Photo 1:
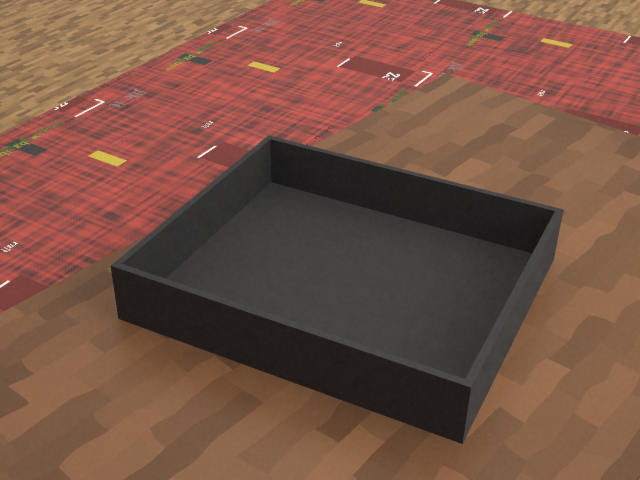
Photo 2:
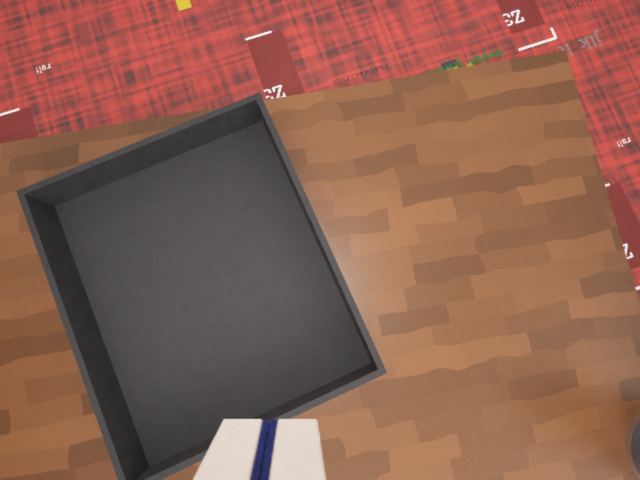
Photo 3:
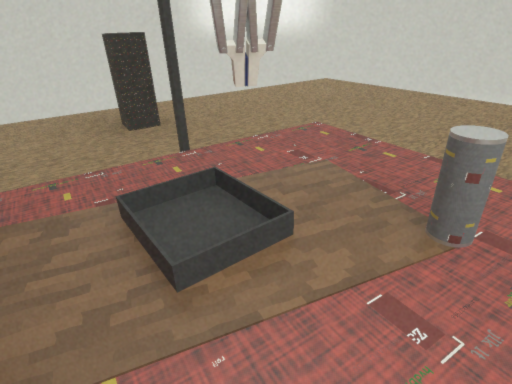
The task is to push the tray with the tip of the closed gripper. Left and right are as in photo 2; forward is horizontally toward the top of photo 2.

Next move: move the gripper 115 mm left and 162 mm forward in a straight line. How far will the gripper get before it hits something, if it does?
All the way
